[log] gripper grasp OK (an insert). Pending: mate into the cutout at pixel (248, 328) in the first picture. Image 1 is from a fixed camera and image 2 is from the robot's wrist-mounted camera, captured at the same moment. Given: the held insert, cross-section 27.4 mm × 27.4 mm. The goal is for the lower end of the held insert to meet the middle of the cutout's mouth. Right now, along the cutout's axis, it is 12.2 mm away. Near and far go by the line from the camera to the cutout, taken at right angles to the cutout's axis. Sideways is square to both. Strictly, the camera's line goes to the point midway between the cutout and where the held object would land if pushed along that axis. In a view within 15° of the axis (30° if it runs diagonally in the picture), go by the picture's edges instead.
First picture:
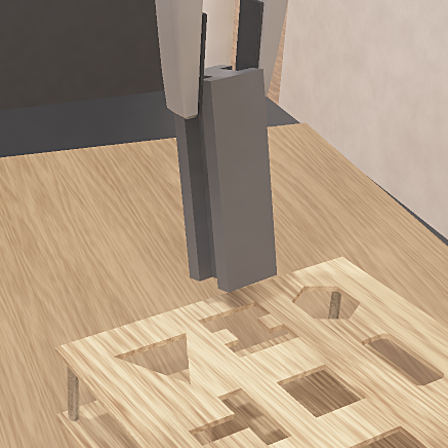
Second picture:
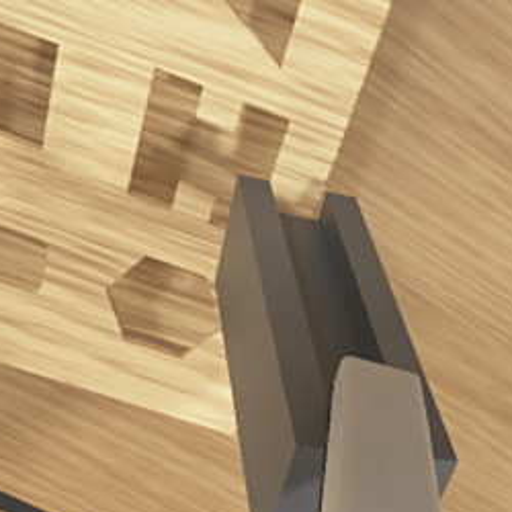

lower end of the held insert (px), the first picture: (233, 276)
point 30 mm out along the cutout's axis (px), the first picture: (253, 268)
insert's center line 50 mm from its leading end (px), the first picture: (224, 167)
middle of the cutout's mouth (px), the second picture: (206, 157)
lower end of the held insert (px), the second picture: (283, 240)
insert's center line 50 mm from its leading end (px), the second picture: (317, 369)
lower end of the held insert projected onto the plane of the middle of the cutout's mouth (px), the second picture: (288, 217)
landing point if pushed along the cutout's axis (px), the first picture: (231, 299)
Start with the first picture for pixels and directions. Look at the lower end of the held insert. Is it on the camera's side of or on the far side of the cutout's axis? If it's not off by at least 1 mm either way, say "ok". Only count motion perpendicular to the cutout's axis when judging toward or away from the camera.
far side
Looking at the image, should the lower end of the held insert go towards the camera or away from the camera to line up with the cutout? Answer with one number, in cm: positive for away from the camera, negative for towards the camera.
-2.2
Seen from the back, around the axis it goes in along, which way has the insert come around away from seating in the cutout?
Counterclockwise
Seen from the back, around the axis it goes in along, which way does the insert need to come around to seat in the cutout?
Clockwise
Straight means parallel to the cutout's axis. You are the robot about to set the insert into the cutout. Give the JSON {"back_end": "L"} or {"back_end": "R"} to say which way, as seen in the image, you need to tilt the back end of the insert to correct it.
{"back_end": "R"}
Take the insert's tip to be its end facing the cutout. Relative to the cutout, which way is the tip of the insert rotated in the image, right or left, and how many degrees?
Right, 9 degrees
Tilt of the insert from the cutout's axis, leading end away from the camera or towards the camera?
towards
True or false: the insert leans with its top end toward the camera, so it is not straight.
False
